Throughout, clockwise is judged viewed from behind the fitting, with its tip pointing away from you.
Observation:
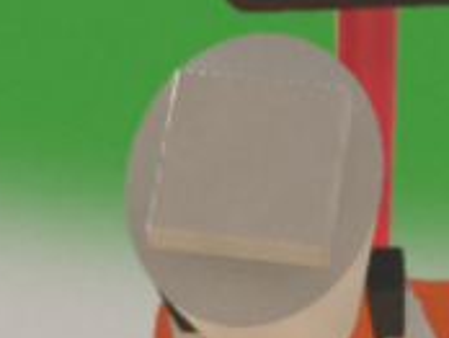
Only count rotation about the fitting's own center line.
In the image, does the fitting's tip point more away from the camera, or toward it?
Toward
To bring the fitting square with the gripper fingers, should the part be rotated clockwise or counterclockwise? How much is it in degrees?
5° clockwise
